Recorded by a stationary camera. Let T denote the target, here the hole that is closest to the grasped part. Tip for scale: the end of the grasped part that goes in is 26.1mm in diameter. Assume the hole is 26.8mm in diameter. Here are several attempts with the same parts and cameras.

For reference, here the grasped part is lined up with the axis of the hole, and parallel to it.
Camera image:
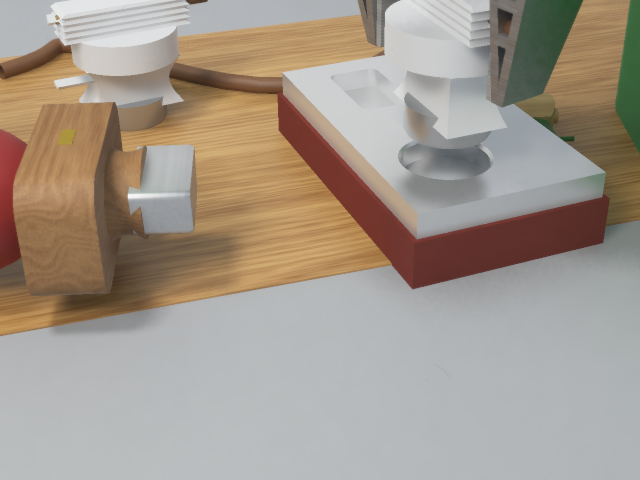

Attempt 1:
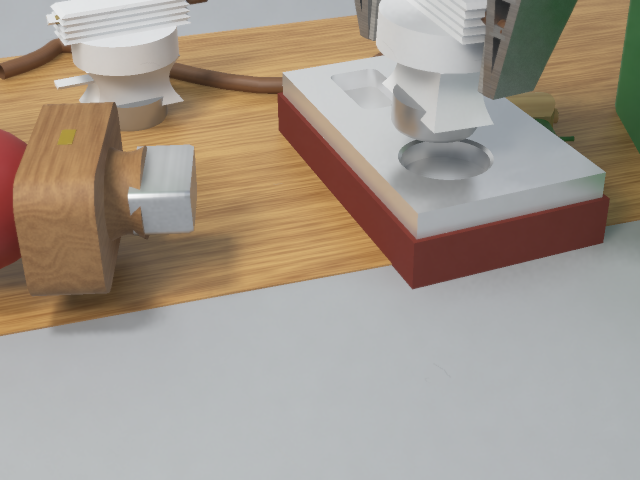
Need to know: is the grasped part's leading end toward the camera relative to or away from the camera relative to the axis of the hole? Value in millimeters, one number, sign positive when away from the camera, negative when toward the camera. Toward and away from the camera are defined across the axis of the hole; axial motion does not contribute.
3
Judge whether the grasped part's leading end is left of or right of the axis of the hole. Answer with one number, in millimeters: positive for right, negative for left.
-4

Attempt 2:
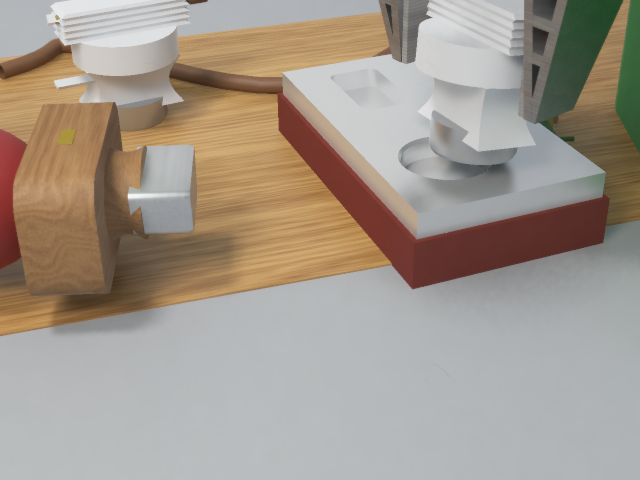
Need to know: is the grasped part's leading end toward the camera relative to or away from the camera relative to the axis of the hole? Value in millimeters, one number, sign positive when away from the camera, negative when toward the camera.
-3
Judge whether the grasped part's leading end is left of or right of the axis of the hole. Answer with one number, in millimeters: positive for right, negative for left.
8

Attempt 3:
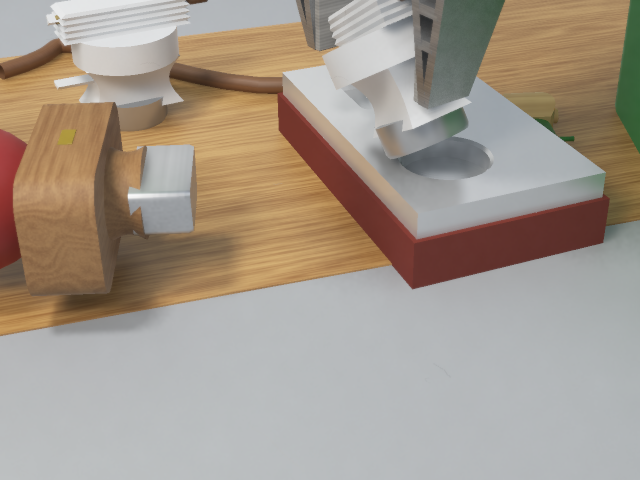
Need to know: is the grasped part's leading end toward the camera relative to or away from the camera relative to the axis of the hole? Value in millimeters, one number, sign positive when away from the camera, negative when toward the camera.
-4
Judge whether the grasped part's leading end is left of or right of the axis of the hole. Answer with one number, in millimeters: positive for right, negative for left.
-5

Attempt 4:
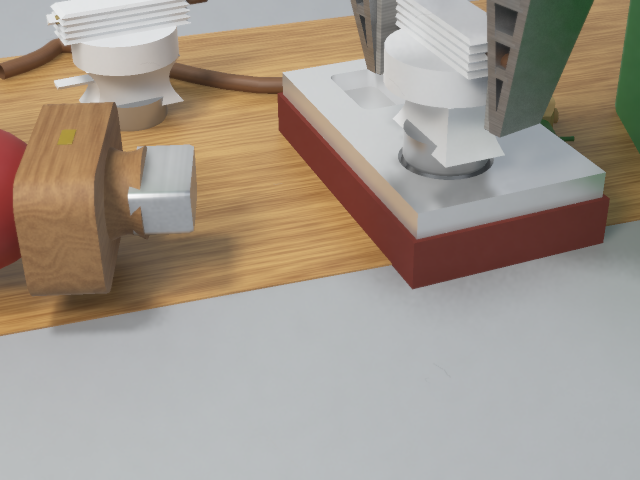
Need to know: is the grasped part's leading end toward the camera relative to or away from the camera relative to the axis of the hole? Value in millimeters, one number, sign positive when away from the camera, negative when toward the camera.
0
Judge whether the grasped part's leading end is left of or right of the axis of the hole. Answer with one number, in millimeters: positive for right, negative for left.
0

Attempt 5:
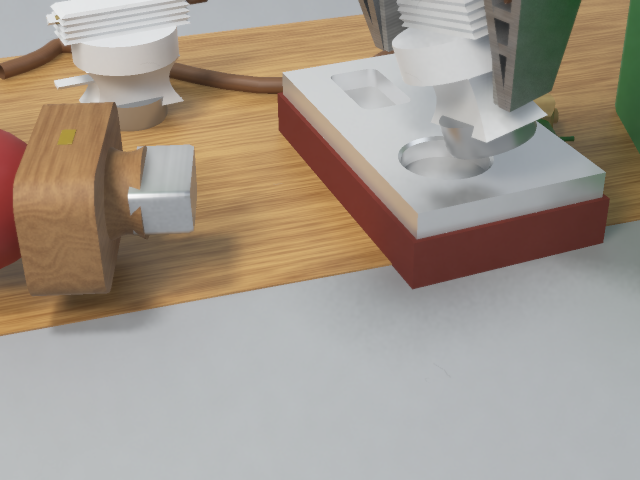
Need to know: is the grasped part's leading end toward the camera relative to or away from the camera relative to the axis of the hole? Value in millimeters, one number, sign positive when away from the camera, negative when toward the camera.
-11
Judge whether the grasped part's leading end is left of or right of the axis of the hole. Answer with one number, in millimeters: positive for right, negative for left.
13

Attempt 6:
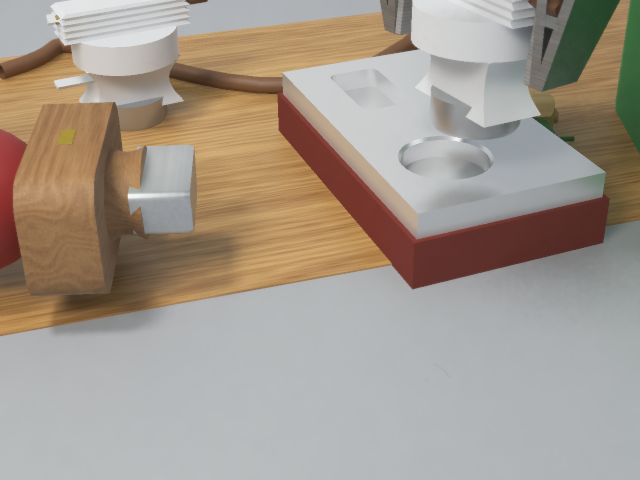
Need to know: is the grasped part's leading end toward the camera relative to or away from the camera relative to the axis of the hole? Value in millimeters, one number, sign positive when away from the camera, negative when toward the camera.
-5
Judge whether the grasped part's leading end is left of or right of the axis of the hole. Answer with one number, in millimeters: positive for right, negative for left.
8

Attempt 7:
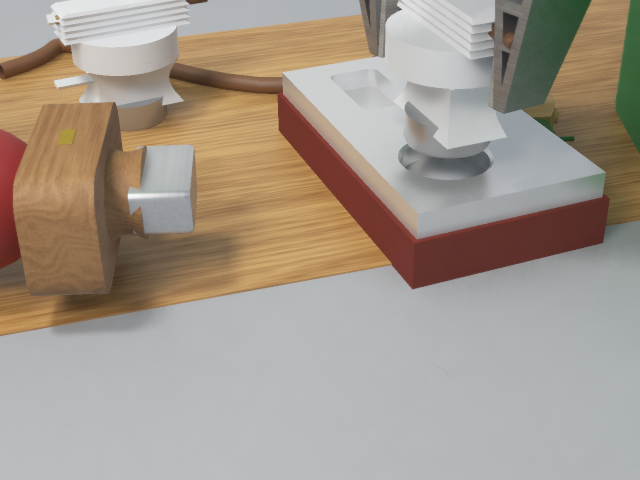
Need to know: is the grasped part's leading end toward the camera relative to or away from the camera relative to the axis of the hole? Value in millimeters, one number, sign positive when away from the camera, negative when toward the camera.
0
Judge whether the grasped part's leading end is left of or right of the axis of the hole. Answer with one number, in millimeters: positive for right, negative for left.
0
